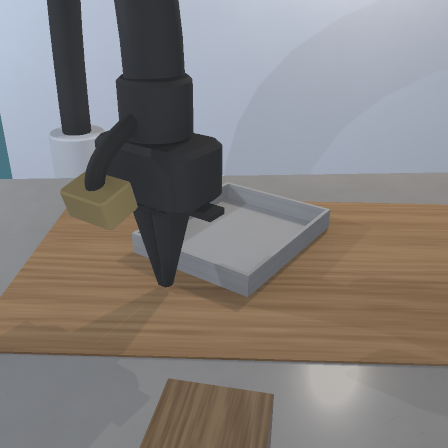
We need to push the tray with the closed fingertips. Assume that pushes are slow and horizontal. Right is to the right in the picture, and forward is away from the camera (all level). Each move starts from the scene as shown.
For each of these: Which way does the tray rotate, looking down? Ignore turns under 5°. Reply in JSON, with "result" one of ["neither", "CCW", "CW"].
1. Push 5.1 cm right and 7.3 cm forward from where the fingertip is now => {"result": "neither"}
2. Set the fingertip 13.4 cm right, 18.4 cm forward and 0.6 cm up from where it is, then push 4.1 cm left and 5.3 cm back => {"result": "neither"}
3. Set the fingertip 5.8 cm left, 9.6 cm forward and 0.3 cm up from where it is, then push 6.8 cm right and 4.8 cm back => {"result": "CCW"}
